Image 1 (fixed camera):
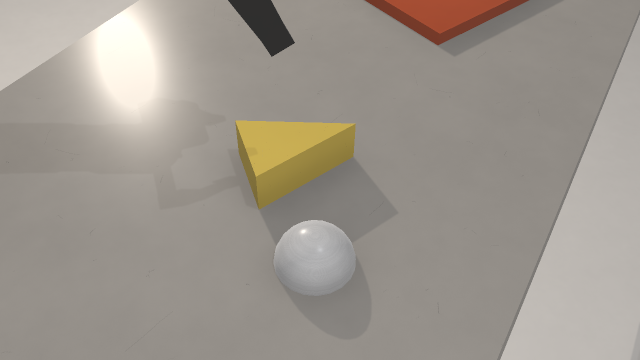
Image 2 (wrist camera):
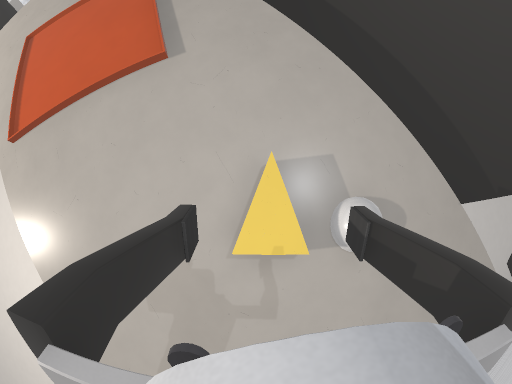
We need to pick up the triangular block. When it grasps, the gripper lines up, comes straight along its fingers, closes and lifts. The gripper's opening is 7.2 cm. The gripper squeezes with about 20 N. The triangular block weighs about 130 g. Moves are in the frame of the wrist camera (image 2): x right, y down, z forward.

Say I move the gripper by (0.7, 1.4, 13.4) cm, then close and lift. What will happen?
It's held firmly, and lifts cleanly.

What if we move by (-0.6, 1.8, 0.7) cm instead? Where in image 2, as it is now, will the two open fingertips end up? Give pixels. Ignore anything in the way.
(190, 256) and (330, 256)

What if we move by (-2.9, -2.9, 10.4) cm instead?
(192, 176) and (273, 176)

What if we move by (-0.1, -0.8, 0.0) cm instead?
(195, 205) and (347, 207)
